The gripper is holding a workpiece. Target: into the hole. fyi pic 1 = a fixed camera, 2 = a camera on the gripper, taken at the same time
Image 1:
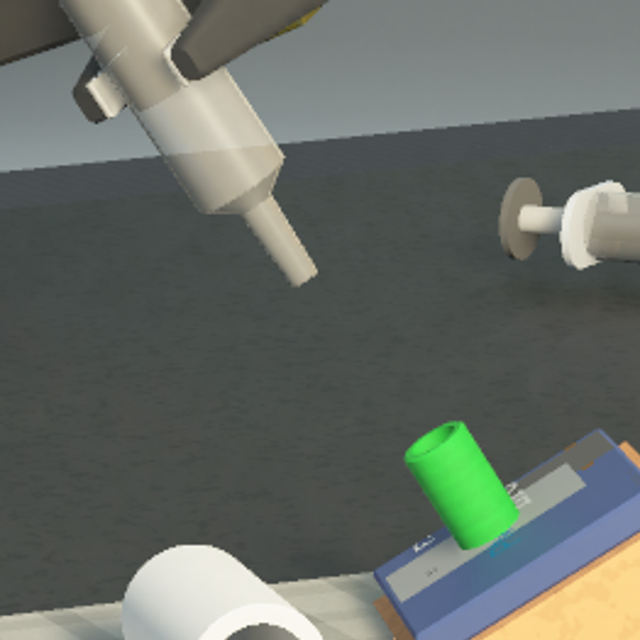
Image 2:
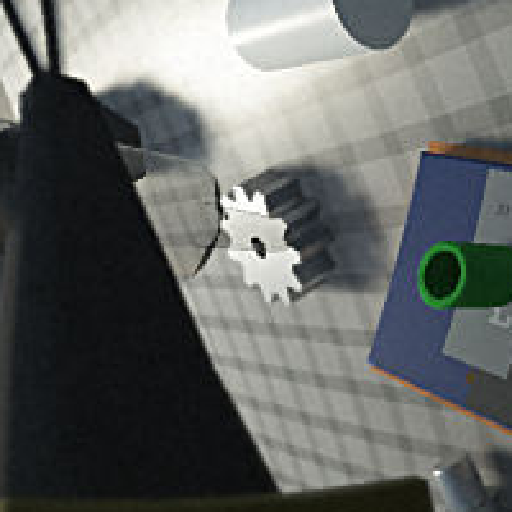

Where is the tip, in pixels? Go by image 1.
(304, 278)
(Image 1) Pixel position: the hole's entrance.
(432, 440)
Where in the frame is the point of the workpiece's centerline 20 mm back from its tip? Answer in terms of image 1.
(218, 150)
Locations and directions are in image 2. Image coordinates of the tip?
(282, 235)
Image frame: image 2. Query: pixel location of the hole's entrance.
(441, 274)
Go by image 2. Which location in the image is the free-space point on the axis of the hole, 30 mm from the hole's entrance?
(279, 264)
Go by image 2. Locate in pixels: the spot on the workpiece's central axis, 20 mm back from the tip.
(140, 214)
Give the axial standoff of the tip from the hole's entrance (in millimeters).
28.2 mm
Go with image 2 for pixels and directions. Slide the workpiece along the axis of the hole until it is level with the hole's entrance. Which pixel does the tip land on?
(431, 249)
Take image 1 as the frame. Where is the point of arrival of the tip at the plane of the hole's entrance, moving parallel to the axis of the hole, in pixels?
(418, 456)
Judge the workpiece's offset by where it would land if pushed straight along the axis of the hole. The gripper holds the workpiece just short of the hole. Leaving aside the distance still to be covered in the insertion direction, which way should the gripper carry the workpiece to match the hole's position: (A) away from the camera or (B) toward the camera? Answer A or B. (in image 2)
B
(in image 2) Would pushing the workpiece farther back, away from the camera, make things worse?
Yes
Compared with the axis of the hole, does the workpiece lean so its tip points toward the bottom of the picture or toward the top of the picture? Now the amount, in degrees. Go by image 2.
down, 1 degree
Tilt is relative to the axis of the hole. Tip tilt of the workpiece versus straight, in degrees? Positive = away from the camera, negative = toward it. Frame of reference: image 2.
+3°
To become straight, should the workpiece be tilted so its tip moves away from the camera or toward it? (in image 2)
It should be tilted so its tip moves toward the camera.
